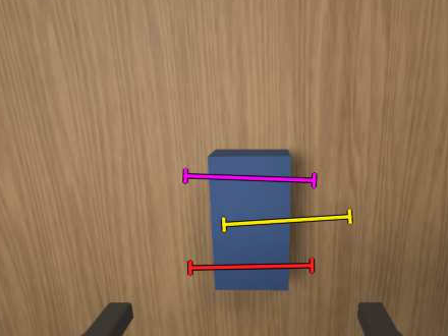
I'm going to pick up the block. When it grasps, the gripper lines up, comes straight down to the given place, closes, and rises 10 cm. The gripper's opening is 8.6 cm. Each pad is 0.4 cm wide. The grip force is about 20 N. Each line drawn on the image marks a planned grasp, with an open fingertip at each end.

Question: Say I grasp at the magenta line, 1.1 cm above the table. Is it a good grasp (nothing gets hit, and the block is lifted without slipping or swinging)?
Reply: Yes.
